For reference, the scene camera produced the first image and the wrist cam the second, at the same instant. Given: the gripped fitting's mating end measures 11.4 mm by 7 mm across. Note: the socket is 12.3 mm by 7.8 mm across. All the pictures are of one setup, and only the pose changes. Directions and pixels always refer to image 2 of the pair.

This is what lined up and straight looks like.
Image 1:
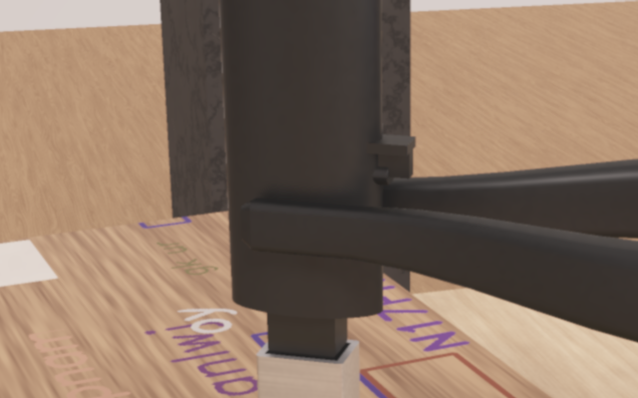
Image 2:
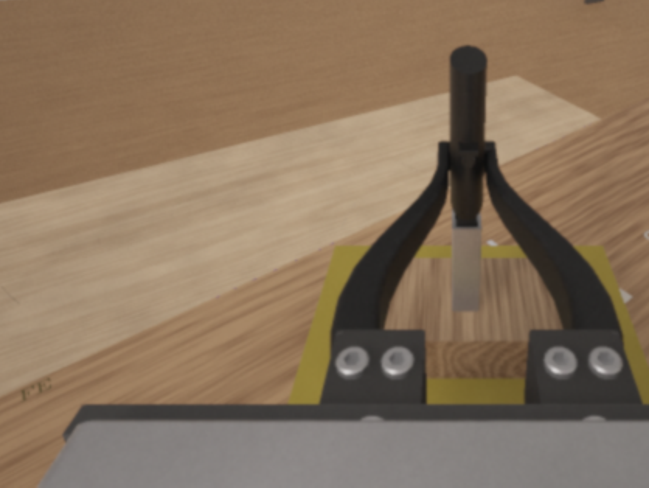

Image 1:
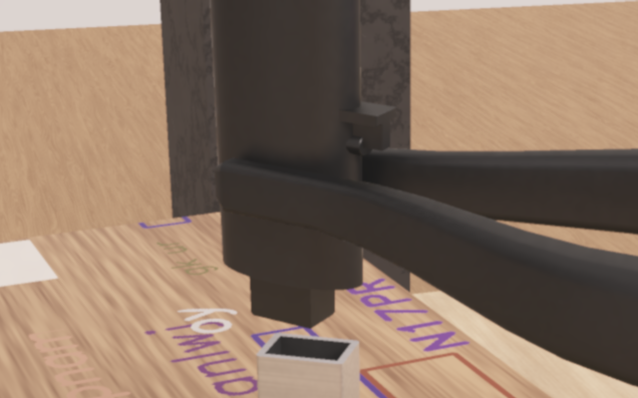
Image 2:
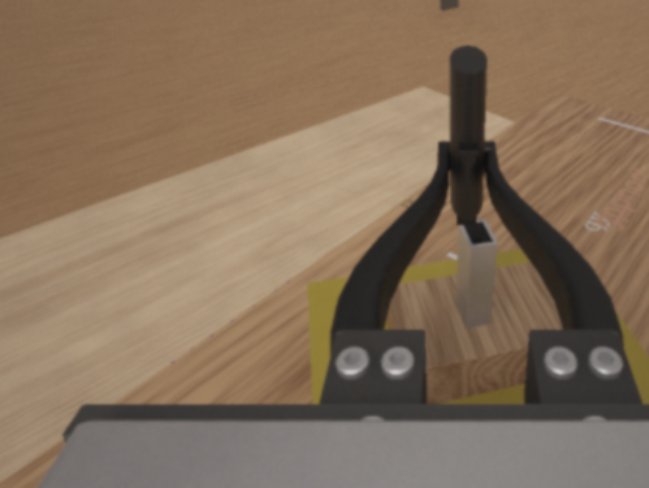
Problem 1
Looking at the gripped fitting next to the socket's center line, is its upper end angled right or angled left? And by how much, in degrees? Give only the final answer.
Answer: 2° left
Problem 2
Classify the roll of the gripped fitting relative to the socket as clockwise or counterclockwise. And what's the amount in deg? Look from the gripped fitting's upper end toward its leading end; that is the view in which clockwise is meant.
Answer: 15° clockwise
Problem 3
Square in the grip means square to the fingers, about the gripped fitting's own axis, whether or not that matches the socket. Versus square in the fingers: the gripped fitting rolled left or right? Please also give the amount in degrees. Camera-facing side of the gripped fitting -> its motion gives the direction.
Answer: 0°
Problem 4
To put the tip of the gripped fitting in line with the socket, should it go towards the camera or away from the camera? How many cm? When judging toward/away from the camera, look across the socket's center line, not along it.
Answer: 0.05 cm away
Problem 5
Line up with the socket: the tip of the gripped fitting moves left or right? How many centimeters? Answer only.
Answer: 0.44 cm right
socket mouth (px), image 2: (477, 232)
